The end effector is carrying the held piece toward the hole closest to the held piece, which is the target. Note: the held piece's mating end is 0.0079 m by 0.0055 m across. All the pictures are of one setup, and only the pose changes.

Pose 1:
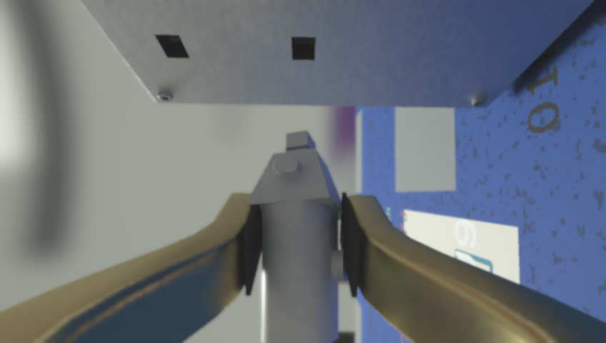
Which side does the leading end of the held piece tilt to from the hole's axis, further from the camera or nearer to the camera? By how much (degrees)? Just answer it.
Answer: 0 degrees

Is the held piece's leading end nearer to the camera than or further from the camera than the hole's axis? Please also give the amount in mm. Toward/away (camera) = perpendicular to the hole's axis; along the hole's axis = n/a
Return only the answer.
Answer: 5.7 mm further

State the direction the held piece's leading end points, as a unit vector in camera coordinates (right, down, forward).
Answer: [0.00, -0.93, 0.36]

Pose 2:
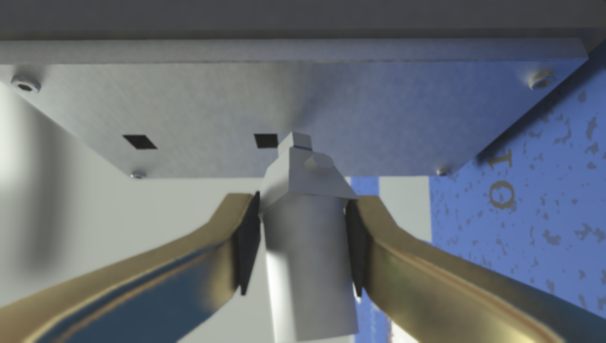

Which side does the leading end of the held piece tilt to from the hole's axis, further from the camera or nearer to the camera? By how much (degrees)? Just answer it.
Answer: 3 degrees further

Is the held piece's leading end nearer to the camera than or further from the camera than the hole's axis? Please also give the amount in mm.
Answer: 5.3 mm nearer

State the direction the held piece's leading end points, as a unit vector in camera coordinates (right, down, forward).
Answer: [-0.11, -0.90, 0.42]
